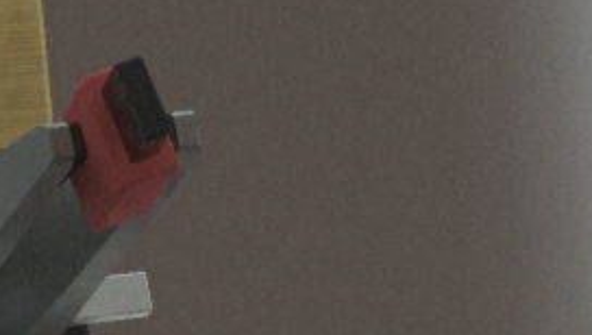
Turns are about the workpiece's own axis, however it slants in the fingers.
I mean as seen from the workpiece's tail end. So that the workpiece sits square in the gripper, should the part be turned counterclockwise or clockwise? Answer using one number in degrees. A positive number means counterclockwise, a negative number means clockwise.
12.0
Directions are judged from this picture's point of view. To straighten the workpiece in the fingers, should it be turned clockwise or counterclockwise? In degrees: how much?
12.0° clockwise
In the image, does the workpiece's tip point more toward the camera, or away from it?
Toward
